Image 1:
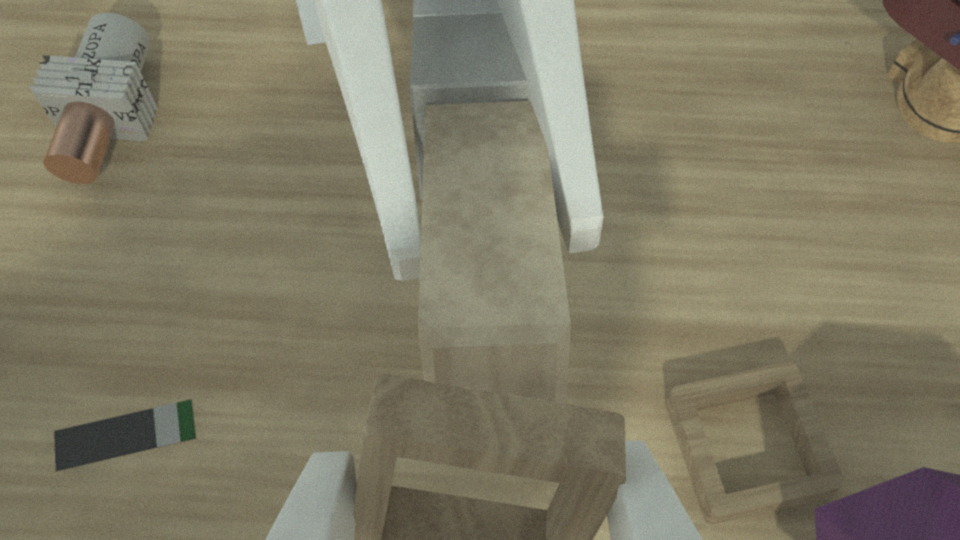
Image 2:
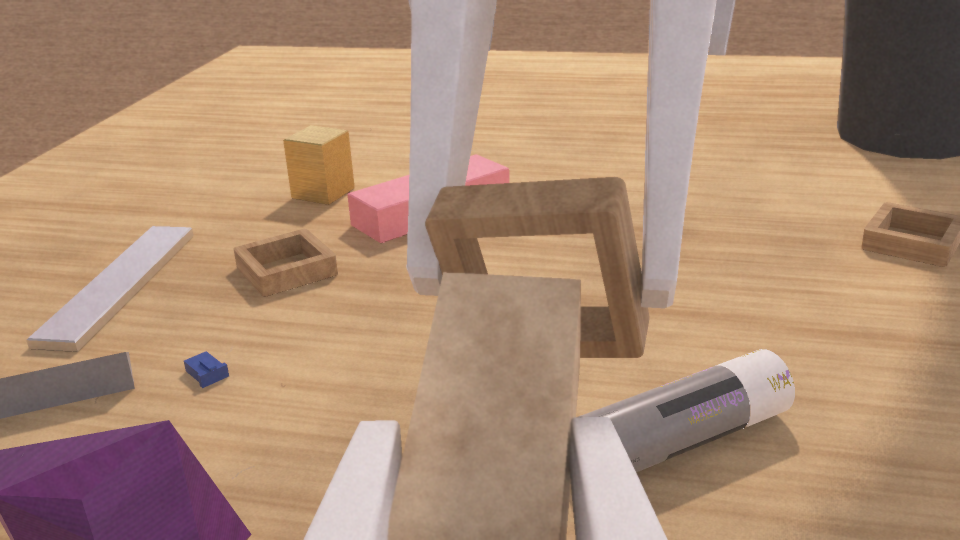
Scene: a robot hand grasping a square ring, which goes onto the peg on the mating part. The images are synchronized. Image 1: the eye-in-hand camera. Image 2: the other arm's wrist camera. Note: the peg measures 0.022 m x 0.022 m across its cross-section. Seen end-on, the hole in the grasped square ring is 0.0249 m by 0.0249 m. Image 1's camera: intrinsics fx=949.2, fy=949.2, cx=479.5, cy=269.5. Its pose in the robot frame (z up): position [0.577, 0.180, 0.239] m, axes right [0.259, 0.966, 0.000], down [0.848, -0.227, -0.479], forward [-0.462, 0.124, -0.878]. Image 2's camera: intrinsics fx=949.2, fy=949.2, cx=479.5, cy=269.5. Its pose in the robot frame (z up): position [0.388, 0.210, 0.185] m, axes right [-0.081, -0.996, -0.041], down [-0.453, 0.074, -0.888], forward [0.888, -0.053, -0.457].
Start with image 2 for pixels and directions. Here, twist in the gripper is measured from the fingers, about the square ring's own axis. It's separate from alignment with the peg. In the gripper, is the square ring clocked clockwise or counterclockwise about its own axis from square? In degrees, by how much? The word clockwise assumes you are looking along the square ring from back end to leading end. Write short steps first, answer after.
Across its leading end, its midline runs from (447, 292) to (631, 289)
Square in the fingers, that would run from (444, 279) to (632, 303)
So it's rolled about 11° clockwise
Answer: 11° clockwise
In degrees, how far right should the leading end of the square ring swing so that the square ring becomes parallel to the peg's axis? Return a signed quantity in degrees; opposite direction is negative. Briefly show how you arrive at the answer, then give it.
Leading end at (536, 291)
10 mm back along its center line: (547, 255)
If it were straight, that would be at (541, 251)
The difference has a component of 6.4 px right
At about 5.39 px/mm, that's 6.4 / 5.39 = 1.2 mm
Its back end leans asin(1.2 / 10) = 7° that way, so its leading end points left
Answer: 7
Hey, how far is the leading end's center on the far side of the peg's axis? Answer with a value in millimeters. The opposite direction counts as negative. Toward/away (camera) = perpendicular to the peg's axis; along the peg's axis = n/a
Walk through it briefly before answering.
Image 2: leading end at (536, 291), peg at (515, 312)
Image 1: leading end at (482, 457), peg at (496, 386)
Let g be the gap along the axis, d the offset away from image 2's camera, and s the offset to the right in image 2
s ≈ 3.0 mm
In image 2 it looks 4.3 mm out along the axis: 0.76 g - 0.65 d + 0.01 s = 4.3
In image 1 it looks 10.2 mm out along the axis: 0.76 g + 0.64 d + 0.07 s = 10.2
Solving: g = 9.4 mm, d = 4.4 mm
Answer: 4.4
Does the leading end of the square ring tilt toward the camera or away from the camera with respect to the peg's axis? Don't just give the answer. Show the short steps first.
Leading end at (536, 291)
10 mm back along its center line: (547, 255)
If it were straight, that would be at (541, 251)
The difference has a component of 2.8 px away from the camera
At about 3.77 px/mm, that's 2.8 / 3.77 = 0.7 mm
Its back end leans asin(0.7 / 10) = 4° that way, so its leading end points toward the camera
Answer: Toward
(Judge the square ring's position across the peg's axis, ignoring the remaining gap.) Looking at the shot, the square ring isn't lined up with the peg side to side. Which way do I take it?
Left
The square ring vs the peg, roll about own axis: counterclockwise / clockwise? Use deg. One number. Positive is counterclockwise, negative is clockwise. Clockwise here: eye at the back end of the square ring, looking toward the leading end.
-11
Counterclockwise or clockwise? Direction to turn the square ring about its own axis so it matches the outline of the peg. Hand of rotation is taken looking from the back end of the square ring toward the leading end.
Counterclockwise
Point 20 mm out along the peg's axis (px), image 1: (501, 500)
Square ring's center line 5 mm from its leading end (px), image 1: (479, 487)
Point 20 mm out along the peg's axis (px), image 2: (527, 230)
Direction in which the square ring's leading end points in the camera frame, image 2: [-0.25, 0.65, -0.72]
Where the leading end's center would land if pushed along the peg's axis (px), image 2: (531, 331)
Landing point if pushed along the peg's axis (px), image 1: (480, 406)
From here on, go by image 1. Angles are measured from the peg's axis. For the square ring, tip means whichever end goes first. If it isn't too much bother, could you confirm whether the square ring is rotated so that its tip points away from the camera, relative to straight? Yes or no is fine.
No
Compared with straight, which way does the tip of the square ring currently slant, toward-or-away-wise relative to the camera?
Toward the camera
